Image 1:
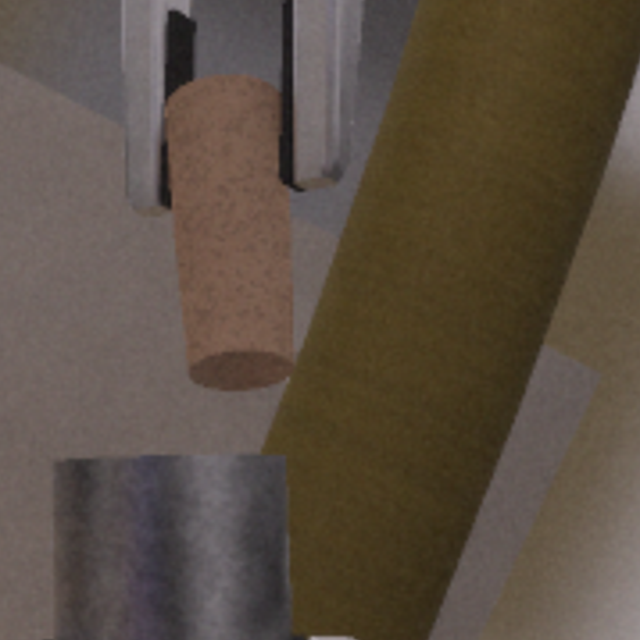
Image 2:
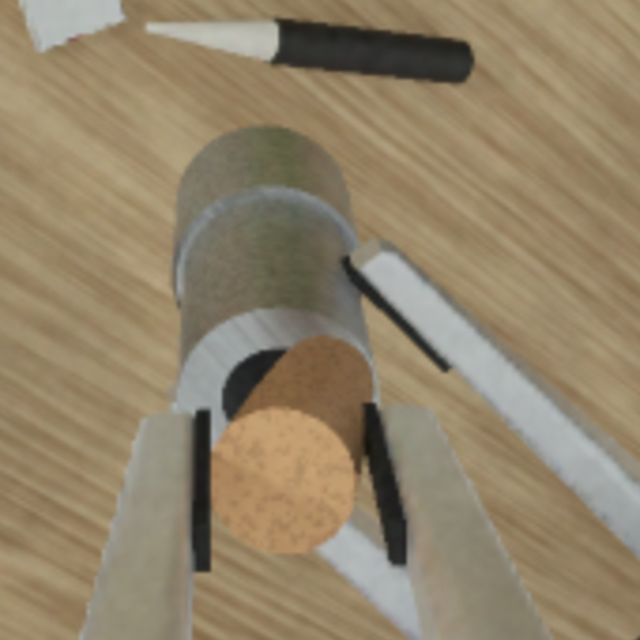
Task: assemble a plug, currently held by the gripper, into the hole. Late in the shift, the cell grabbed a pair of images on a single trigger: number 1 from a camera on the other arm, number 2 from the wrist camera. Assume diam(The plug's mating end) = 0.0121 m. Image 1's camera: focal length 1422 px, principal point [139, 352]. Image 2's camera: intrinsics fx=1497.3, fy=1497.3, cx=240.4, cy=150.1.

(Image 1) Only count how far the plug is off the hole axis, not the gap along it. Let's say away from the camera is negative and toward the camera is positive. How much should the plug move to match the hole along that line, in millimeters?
+2.7 mm

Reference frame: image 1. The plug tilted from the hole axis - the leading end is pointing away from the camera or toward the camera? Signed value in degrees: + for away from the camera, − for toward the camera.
-17.2

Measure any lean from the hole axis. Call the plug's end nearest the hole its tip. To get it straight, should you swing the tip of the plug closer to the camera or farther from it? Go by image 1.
farther

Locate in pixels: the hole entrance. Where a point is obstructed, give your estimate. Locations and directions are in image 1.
[168, 459]

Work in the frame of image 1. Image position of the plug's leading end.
[241, 371]

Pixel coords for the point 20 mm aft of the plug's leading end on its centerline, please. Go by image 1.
[229, 196]

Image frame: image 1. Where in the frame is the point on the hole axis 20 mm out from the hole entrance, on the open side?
[162, 256]

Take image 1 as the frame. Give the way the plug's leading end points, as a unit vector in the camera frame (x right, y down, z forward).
[0.03, 0.92, -0.40]

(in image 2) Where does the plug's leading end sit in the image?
[324, 384]

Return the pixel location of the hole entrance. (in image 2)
[278, 399]

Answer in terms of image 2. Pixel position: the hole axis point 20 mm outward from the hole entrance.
[286, 499]

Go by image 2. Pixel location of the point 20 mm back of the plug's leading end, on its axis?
[298, 442]

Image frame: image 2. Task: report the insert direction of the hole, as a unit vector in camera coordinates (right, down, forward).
[-0.02, -0.34, 0.94]

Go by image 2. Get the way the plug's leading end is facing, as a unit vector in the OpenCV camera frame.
[0.17, -0.11, 0.98]

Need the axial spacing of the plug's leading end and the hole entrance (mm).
8.6

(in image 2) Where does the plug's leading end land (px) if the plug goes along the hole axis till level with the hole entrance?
[319, 346]

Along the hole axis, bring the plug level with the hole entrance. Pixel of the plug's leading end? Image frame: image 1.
[244, 457]
